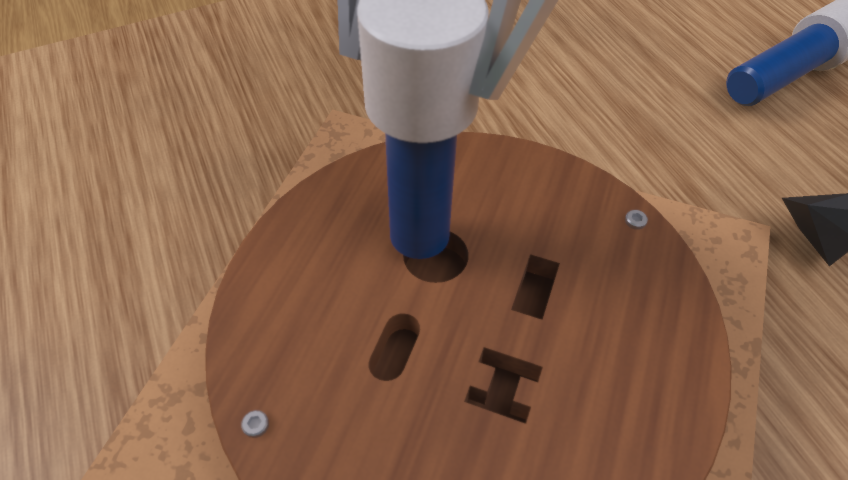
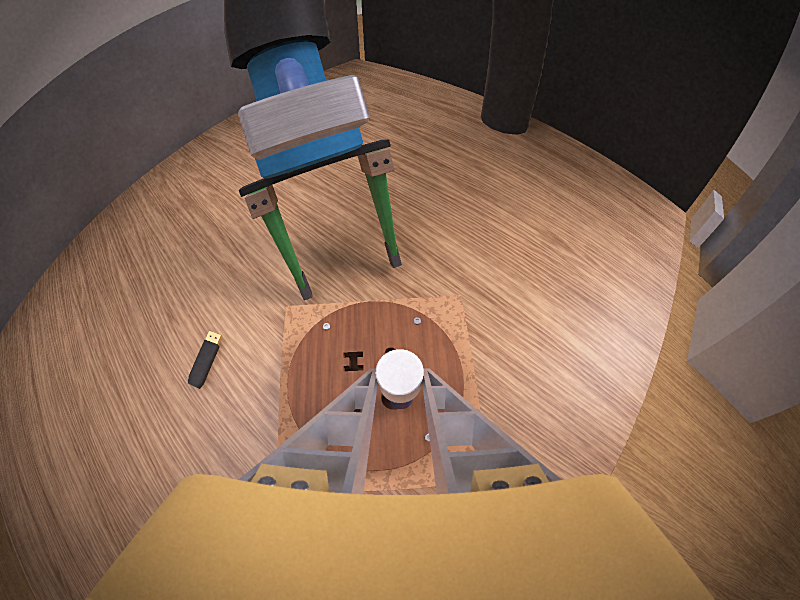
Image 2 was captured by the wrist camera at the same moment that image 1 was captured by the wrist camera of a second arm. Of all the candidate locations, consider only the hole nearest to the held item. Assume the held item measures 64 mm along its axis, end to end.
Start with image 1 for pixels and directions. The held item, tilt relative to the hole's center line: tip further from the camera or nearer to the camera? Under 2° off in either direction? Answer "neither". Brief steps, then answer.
Tip at (419, 237)
50 mm back along its center line: (422, 74)
If it were straight, that would be at (415, 76)
The difference has a component of 2.8 px further from the camera
At about 3.6 px/mm, that's 2.8 / 3.6 = 0.8 mm
Its top leans asin(0.8 / 50) = 1° that way, so its tip points nearer to the camera
So: neither
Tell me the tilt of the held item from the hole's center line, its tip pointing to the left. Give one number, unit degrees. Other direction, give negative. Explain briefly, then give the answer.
Tip at (419, 237)
50 mm back along its center line: (422, 74)
If it were straight, that would be at (415, 76)
The difference has a component of 7.1 px to the right
At about 5.47 px/mm, that's 7.1 / 5.47 = 1.3 mm
Its top leans asin(1.3 / 50) = 1° that way, so its tip points to the left
So: 1
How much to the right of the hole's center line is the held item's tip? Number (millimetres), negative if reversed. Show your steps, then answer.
Tip at (419, 237), hole at (435, 254)
Gap along the axis ≈ 2.9 mm
Pushed straight in, it lands at (419, 244)
Its miss has a component of 15.9 px to the left
Scale that way ≈ 4.0 px/mm
Offset = 15.9 / 4.0 = 4.0 mm
So: -4.0
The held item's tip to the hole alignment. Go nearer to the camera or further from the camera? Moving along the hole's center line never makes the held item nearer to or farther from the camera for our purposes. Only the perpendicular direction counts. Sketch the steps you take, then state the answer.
Image 1: tip at (419, 237), hole at (435, 254)
Image 2: tip at (401, 398), hole at (393, 397)
Let g be the gap along the axis, d the offset away from image 1's camera, and s the offset to the right in image 1
s ≈ -4.0 mm
In image 1 it looks 4.2 mm out along the axis: 0.56 g + 0.83 d + 0.02 s = 4.2
In image 2 it looks -1.0 mm out along the axis: 0.22 g - 0.91 d - 0.34 s = -1.0
Solving: g = 2.8 mm, d = 3.3 mm
So: Nearer
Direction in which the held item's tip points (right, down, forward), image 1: [-0.02, 0.60, 0.80]
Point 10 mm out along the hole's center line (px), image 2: (393, 394)
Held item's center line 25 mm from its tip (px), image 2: (400, 389)
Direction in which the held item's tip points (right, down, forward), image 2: [0.02, 0.47, 0.88]
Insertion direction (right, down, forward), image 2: [0.00, 0.50, 0.87]
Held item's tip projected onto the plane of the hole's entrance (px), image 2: (401, 399)
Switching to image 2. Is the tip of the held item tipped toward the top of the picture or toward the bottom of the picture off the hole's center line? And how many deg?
1° up
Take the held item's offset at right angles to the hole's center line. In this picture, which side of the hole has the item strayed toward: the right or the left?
It has strayed toward the right.
